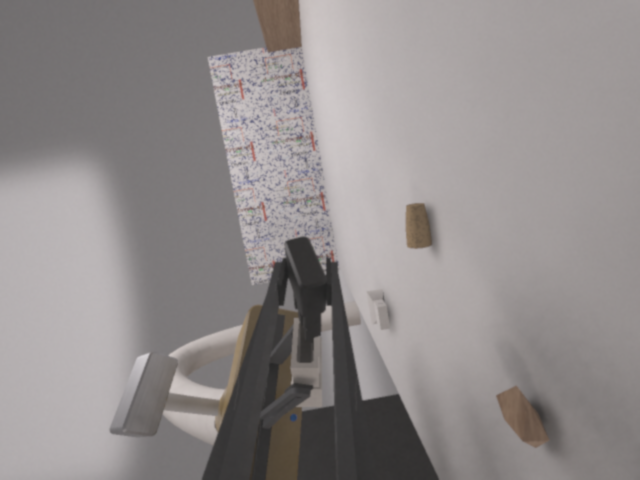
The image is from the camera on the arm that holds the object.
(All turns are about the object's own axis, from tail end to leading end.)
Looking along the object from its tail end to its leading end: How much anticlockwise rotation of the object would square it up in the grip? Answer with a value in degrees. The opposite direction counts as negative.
-20

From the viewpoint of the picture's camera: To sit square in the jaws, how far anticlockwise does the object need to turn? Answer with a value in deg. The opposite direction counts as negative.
-20
